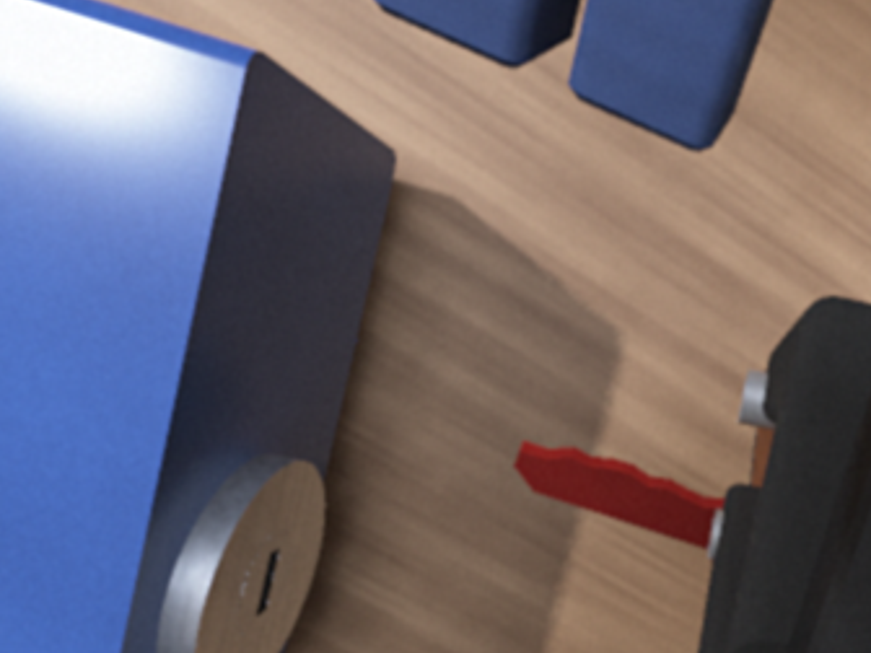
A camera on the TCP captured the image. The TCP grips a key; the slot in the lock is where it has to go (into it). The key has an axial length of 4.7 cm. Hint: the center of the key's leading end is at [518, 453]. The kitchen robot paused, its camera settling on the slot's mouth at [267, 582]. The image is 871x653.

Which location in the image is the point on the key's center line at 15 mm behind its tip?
[646, 497]
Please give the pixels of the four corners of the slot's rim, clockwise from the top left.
[269, 552], [279, 547], [265, 610], [255, 617]
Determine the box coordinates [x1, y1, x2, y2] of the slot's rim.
[255, 547, 279, 617]
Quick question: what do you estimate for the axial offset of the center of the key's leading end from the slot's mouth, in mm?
28
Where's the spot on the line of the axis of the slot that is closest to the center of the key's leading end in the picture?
[493, 628]
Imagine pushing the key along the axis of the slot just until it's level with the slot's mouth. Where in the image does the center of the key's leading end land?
[250, 387]
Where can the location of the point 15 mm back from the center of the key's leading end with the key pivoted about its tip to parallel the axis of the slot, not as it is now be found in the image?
[651, 485]
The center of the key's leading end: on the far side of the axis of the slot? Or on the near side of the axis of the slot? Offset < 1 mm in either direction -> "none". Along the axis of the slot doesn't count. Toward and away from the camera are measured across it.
near side
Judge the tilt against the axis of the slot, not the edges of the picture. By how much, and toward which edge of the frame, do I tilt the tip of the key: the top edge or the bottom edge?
5° toward the bottom edge
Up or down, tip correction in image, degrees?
Down 5°
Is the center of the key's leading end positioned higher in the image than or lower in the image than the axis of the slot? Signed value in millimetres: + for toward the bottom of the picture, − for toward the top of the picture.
-21
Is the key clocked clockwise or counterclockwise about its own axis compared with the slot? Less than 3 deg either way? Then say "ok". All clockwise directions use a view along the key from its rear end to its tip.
counterclockwise
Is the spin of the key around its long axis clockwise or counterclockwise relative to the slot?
counterclockwise
